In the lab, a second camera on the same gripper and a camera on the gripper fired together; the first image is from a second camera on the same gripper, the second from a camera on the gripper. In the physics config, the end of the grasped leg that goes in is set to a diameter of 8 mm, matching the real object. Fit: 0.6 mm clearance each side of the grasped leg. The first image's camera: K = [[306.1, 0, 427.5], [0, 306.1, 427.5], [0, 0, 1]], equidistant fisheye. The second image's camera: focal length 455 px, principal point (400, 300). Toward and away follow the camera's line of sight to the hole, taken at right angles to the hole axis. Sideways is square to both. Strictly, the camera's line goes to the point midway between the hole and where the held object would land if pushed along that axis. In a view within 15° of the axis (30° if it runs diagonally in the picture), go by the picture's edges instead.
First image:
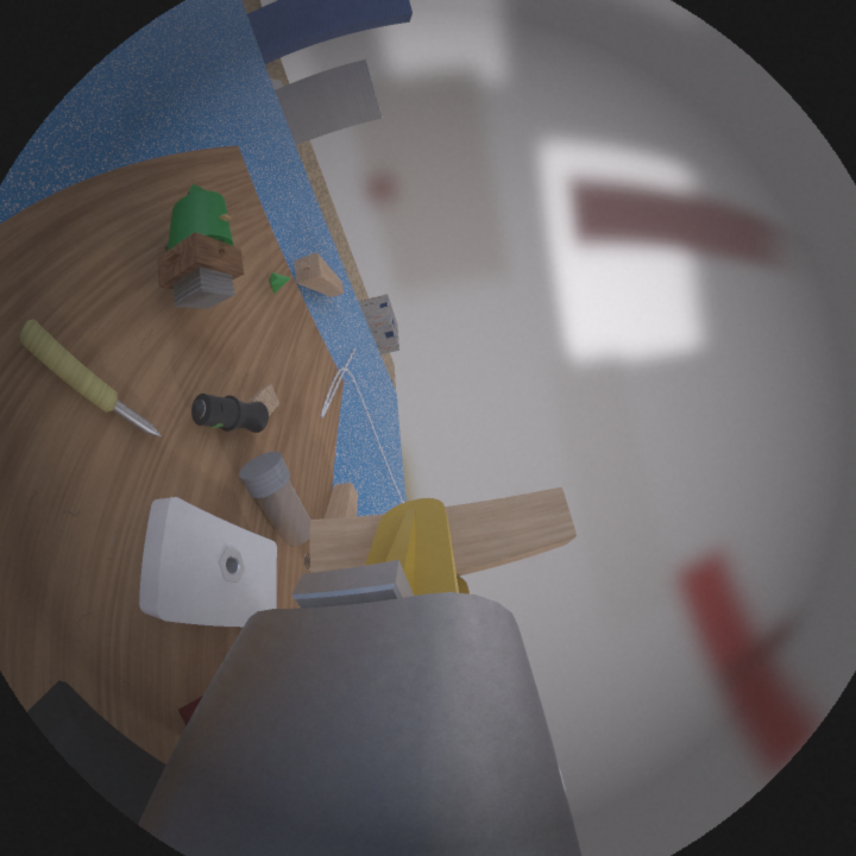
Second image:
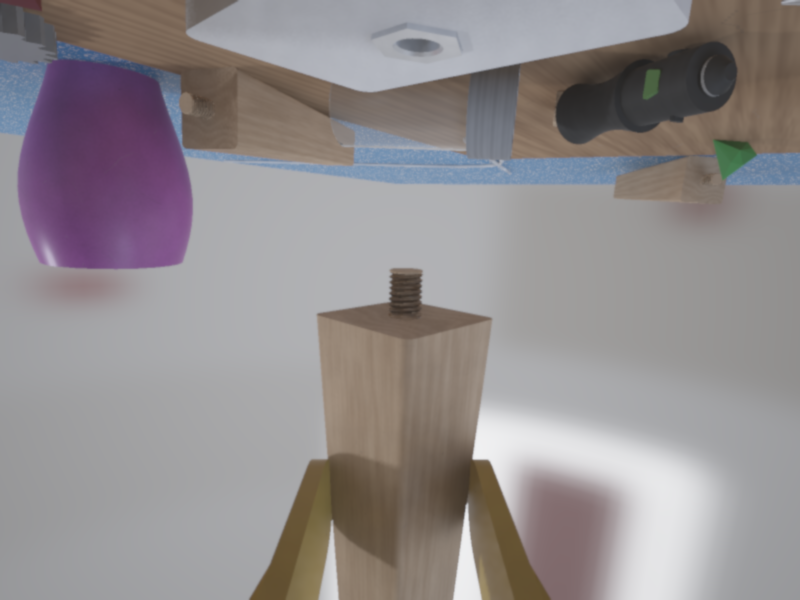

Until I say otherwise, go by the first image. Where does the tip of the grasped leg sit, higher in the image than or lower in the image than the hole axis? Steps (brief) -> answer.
Tip at (307, 562), hole at (232, 565)
Gap along the axis ≈ 46.1 mm
Pushed straight in, it lands at (234, 561)
Its miss has a component of 3.5 px up in the image
Scale that way ≈ 1.92 px/mm
Offset = 3.5 / 1.92 = 1.8 mm
So: Higher
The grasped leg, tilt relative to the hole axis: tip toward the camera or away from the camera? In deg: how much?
Away, 2 deg
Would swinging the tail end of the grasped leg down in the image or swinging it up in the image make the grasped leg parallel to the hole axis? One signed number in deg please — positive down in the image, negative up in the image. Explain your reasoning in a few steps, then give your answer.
Tip at (307, 562)
50 mm back along its center line: (415, 550)
If it were straight, that would be at (416, 553)
The difference has a component of 3.1 px up in the image
At about 2.45 px/mm, that's 3.1 / 2.45 = 1.3 mm
Its tail end leans asin(1.3 / 50) = 1° that way, so its tip points down in the image
So: 1
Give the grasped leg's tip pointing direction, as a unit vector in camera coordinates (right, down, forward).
[-0.97, 0.22, 0.10]
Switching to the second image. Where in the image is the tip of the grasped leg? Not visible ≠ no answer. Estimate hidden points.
(406, 269)
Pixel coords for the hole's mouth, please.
(417, 48)
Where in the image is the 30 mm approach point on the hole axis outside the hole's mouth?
(407, 197)
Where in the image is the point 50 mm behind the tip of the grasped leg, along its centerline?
(400, 469)
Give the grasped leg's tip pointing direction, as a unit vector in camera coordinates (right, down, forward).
[0.03, -0.98, -0.18]
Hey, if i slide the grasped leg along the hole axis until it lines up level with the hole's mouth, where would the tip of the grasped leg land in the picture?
(421, 51)
